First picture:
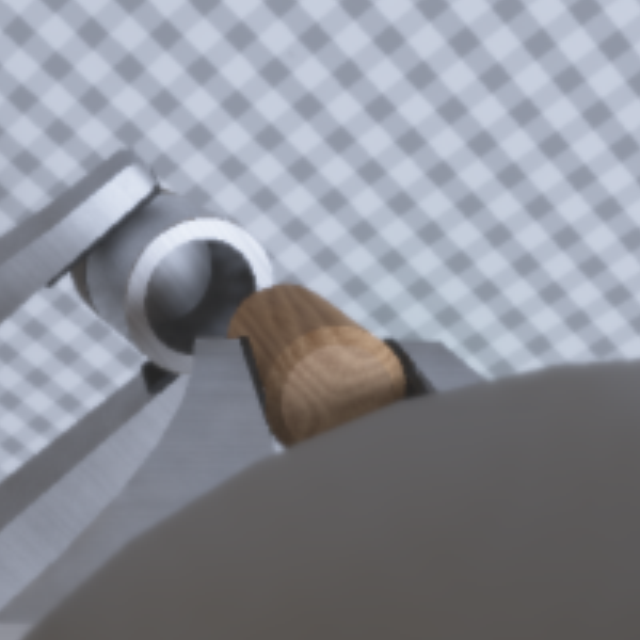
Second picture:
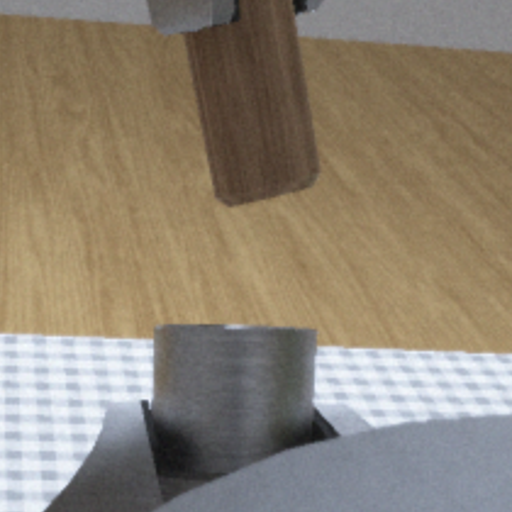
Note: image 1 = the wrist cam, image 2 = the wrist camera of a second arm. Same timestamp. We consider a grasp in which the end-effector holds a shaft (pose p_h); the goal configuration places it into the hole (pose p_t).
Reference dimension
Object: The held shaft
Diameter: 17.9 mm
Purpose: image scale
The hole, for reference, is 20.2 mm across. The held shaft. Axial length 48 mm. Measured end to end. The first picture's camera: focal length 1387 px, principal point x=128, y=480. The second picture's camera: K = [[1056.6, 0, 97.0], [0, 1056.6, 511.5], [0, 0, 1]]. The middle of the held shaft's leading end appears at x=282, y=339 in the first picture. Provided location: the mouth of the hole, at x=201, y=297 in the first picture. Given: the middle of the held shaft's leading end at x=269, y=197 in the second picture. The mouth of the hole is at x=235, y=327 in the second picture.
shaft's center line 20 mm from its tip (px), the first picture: x=302, y=361
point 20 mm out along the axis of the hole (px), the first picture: x=245, y=326
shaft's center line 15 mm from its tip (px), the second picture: x=253, y=104
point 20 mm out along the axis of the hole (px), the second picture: x=240, y=205
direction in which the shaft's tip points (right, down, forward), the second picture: [0.23, 0.94, 0.26]
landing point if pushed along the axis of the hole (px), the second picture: x=263, y=329
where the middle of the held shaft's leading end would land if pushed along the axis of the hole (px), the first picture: x=231, y=307
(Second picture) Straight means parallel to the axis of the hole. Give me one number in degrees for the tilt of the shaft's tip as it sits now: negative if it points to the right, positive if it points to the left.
-13°
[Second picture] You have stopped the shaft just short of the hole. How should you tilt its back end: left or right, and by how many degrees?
Right, 13°
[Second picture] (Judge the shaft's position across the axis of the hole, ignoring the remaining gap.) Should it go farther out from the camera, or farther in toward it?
Farther in toward the camera, 3.5 mm.
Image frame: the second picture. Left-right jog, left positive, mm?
4.7 mm
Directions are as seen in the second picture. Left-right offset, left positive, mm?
-4.7 mm
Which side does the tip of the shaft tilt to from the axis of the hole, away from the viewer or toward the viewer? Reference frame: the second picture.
away
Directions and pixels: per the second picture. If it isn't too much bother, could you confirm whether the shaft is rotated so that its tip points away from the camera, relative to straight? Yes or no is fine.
Yes
